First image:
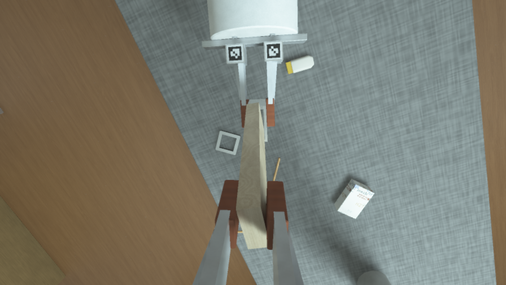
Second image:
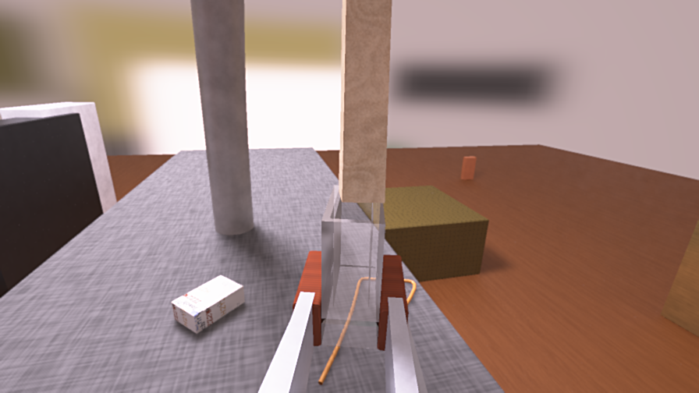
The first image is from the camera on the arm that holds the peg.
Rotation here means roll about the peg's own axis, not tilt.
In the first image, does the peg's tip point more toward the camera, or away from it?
away

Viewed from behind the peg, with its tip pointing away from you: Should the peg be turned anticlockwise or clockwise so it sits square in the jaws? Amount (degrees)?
clockwise, 11 degrees

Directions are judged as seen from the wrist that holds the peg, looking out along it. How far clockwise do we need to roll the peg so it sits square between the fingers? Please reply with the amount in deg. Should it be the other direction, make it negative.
11

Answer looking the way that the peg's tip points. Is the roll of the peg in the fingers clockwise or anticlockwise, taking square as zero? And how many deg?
anticlockwise, 11 degrees

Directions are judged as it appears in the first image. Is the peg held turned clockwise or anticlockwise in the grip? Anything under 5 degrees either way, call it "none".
anticlockwise
